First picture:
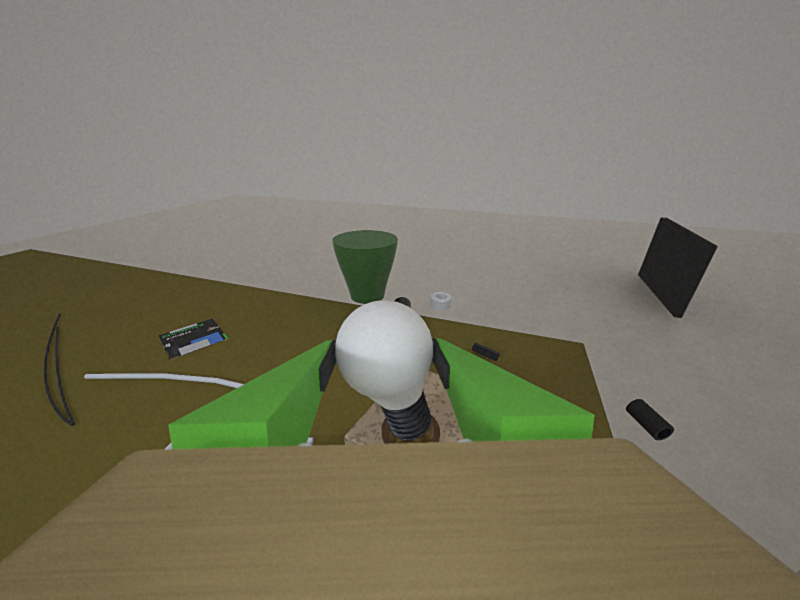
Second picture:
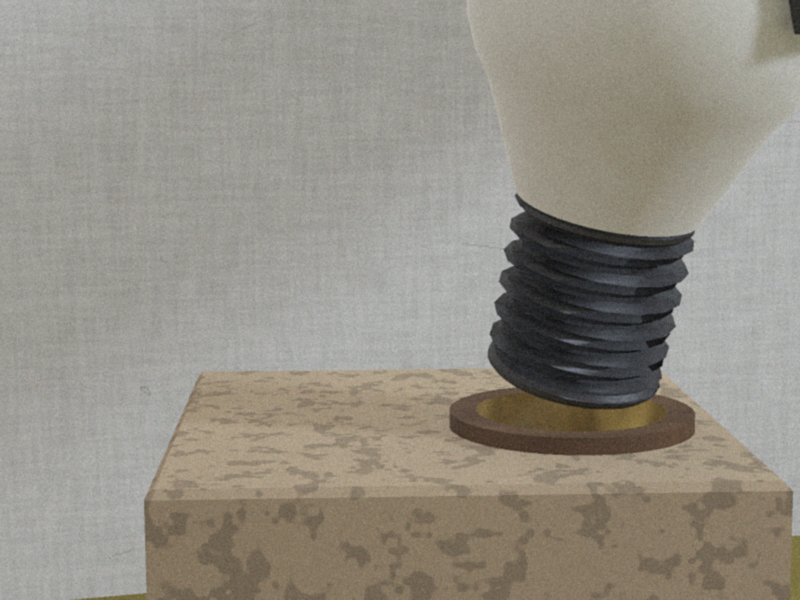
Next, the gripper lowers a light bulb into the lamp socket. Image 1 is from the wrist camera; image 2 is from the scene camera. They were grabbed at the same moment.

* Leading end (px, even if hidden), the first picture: (411, 423)
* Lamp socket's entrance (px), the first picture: (410, 429)
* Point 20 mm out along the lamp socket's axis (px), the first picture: (411, 405)
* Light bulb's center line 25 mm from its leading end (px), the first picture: (400, 392)
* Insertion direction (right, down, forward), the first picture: [0.00, 0.88, 0.47]
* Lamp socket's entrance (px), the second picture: (571, 409)
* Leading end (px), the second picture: (571, 373)
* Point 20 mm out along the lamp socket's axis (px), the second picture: (573, 272)
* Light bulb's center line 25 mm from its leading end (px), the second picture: (606, 210)
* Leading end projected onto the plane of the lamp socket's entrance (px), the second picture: (571, 409)
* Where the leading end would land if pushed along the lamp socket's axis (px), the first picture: (410, 429)

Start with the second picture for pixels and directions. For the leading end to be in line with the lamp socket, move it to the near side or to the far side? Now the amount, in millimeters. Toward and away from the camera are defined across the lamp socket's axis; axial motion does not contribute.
0 mm

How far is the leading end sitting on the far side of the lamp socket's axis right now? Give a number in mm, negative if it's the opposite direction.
0

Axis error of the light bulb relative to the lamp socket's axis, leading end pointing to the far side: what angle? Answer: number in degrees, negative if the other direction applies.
12

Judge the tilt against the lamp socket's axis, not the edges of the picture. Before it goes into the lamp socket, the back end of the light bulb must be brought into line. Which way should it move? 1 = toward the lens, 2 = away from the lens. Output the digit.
2

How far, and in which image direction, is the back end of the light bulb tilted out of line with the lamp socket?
10° to the right
